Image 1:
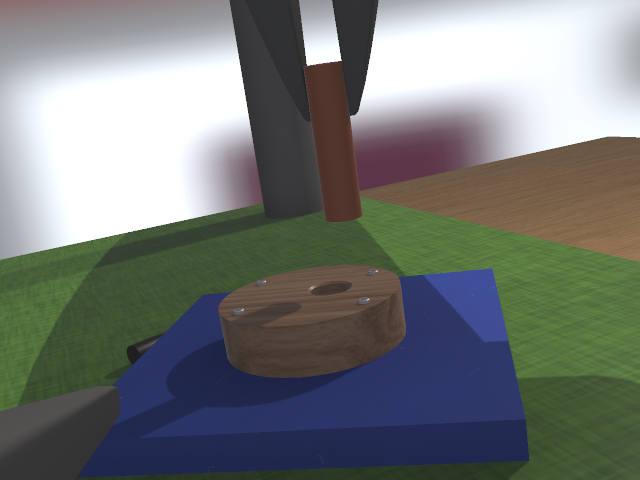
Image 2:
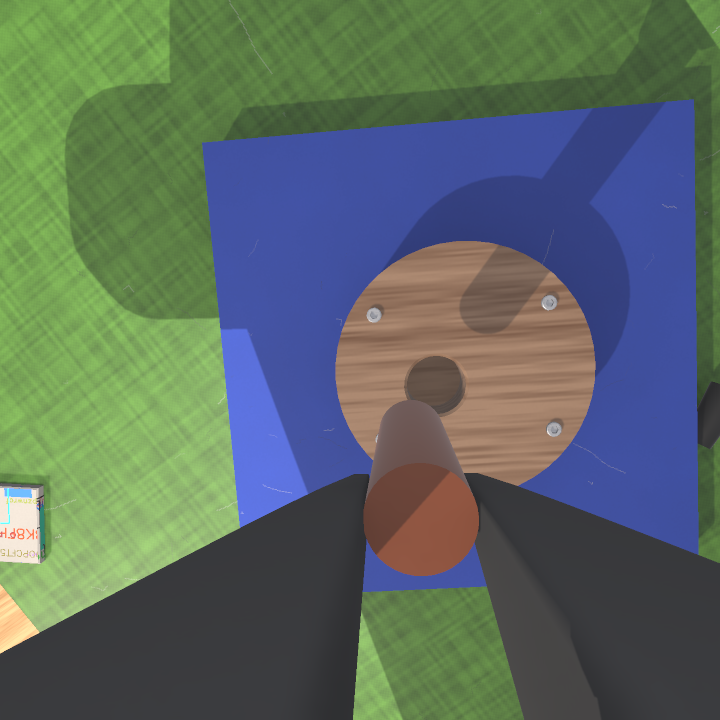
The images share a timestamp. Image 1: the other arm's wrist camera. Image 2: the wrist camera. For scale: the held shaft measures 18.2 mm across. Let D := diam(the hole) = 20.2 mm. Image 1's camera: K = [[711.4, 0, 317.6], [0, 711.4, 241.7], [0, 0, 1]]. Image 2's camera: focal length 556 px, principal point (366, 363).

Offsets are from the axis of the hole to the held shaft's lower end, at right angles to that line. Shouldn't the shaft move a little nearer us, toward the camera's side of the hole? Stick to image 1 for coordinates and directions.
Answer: Yes

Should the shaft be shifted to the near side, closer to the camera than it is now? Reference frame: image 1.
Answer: Yes

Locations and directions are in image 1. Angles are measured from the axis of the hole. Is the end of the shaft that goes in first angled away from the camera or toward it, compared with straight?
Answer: away

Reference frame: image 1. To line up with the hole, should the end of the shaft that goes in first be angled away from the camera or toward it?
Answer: toward

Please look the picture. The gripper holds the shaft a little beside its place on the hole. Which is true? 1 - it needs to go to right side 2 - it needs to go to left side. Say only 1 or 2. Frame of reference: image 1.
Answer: 2

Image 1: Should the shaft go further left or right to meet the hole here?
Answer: left
